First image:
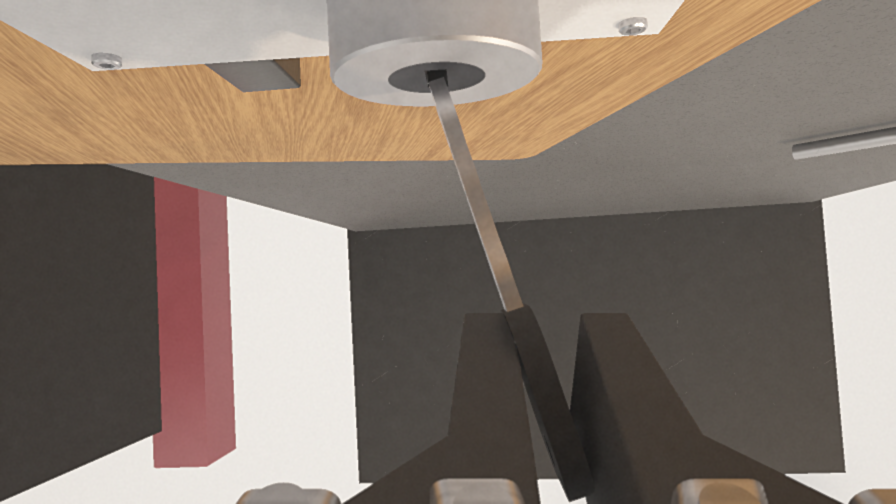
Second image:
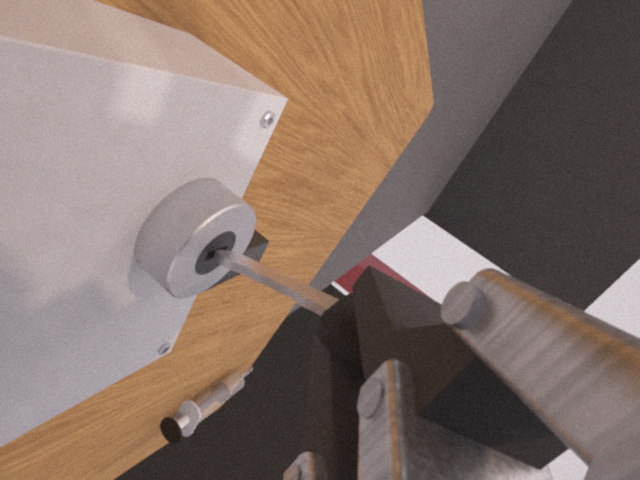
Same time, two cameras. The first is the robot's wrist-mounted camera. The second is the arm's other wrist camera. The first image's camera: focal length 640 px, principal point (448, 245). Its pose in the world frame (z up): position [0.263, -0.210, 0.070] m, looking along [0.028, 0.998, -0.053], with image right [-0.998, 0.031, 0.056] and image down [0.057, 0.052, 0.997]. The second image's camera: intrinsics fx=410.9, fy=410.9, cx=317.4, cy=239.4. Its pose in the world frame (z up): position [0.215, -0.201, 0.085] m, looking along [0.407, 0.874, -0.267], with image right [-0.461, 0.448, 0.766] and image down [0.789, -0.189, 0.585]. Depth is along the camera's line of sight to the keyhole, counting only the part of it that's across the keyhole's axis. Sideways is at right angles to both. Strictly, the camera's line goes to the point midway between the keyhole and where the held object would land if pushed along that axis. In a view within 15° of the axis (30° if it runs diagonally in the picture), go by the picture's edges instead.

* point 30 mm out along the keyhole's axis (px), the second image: (318, 340)
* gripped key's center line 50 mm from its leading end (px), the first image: (569, 469)
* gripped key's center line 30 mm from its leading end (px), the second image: (334, 310)
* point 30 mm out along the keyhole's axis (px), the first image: (450, 320)
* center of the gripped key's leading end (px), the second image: (217, 254)
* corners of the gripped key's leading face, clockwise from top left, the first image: (428, 82), (443, 76), (444, 81), (429, 86)
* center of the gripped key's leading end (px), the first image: (436, 81)
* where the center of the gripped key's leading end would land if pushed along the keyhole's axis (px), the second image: (216, 253)
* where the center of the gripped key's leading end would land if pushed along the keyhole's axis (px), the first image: (436, 78)
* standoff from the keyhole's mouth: 0.4 mm
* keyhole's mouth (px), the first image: (436, 78)
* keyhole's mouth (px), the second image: (216, 253)

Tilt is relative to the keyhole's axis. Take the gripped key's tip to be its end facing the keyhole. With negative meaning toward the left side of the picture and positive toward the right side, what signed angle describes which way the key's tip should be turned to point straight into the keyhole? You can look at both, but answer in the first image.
+15°

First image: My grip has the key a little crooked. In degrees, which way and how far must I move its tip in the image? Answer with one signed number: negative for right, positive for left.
-15°
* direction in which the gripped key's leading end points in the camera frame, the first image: [-0.32, -0.95, 0.06]
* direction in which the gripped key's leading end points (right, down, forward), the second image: [-0.86, -0.35, 0.37]
